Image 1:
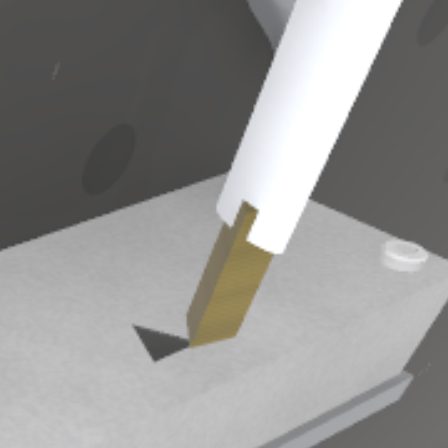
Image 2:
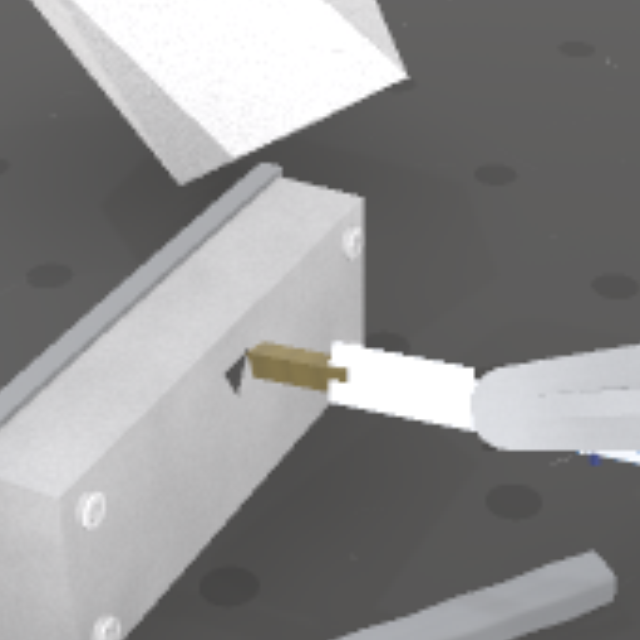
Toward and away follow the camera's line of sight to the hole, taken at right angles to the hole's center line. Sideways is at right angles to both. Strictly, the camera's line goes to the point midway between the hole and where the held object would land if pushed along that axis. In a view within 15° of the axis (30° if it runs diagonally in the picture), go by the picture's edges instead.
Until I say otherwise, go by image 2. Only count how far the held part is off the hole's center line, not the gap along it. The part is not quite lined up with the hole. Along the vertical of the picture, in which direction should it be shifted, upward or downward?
Downward
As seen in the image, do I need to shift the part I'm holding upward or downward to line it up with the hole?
downward
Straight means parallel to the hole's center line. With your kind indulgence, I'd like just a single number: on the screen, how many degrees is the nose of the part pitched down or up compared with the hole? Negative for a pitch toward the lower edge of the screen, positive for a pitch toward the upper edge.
-5°
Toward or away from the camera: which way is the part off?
Toward the camera
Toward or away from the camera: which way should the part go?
Away from the camera
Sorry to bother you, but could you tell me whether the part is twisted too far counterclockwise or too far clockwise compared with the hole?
Clockwise
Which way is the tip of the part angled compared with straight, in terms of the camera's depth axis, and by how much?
Toward the camera, 3°
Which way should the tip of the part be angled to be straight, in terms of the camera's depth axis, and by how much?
Away from the camera, 3°
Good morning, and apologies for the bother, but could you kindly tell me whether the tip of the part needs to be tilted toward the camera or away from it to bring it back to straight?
Away
